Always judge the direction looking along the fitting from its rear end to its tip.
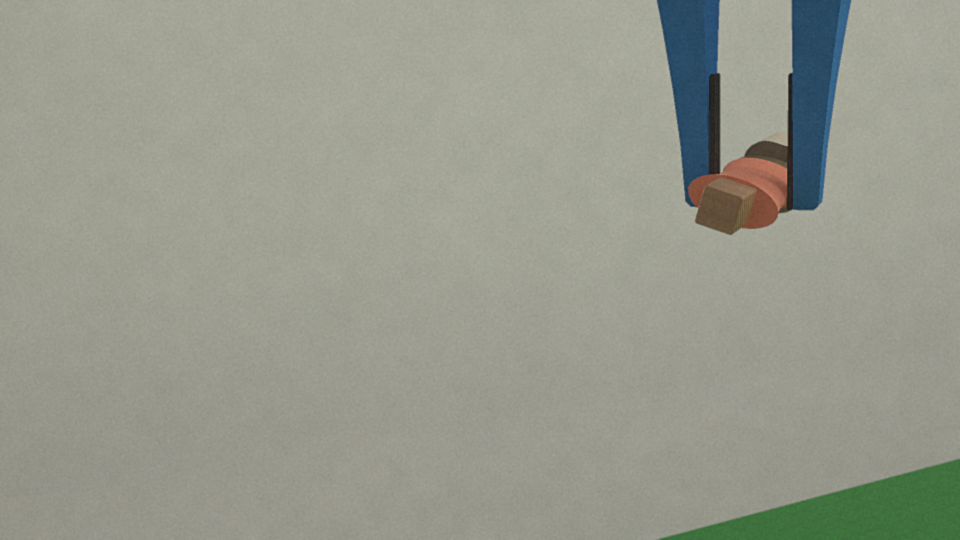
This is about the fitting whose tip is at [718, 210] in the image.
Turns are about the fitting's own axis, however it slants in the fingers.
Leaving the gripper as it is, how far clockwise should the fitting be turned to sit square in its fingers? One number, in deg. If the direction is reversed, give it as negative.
17
